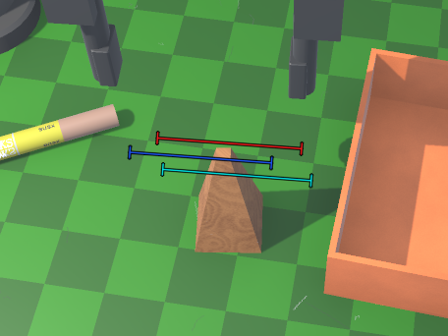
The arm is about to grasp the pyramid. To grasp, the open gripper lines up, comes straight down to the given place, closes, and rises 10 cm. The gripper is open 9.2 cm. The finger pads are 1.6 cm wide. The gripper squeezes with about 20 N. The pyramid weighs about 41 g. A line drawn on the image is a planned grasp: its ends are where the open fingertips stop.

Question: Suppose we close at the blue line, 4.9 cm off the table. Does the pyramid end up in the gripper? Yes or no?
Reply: No
